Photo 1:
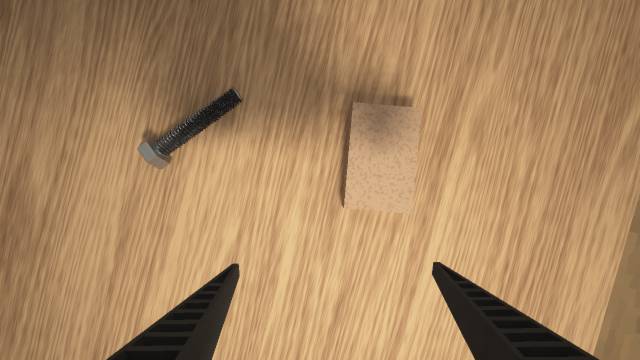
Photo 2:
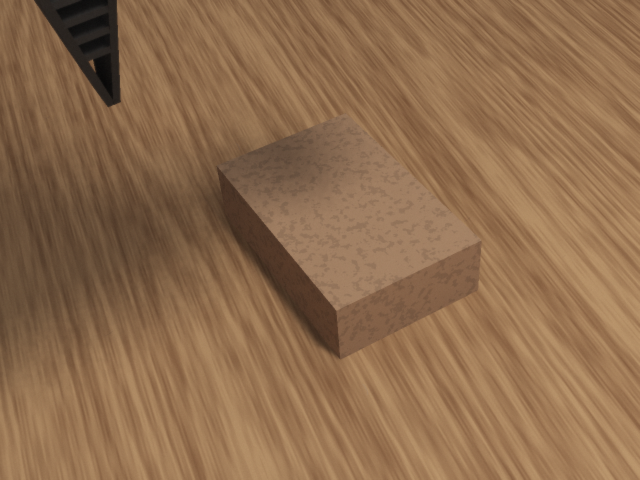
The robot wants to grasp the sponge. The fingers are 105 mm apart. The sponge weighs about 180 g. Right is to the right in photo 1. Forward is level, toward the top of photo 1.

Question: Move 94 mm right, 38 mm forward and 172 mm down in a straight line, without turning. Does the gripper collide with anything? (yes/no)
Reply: yes
